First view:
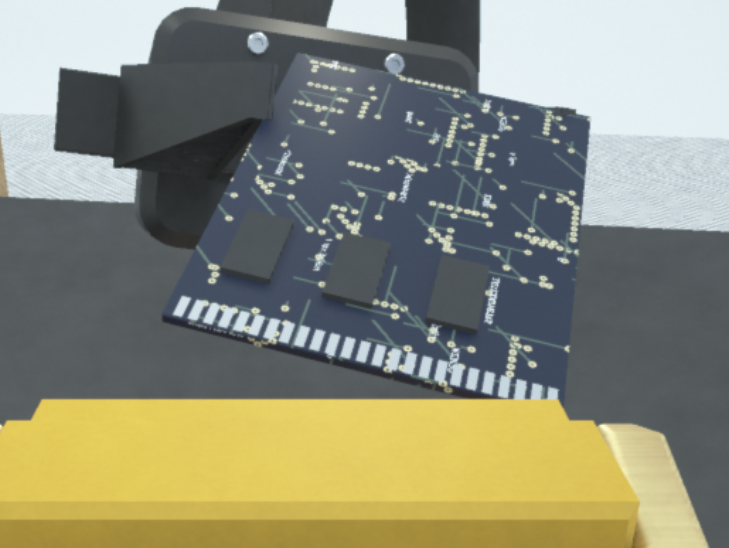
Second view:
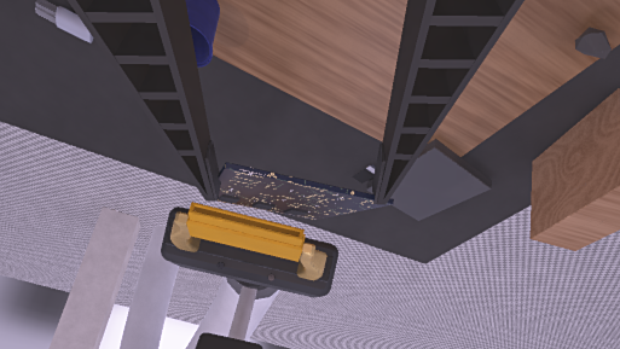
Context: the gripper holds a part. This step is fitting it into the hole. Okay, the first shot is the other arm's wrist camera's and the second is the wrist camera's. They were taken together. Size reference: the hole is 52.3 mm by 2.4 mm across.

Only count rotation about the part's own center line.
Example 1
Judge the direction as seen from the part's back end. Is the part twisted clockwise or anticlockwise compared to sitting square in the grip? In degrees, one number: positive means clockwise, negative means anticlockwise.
7
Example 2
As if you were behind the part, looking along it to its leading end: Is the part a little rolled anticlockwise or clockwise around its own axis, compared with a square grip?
Clockwise
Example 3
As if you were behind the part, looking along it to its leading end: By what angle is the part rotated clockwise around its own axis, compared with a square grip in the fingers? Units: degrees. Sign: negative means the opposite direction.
7
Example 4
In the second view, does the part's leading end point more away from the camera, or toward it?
Away
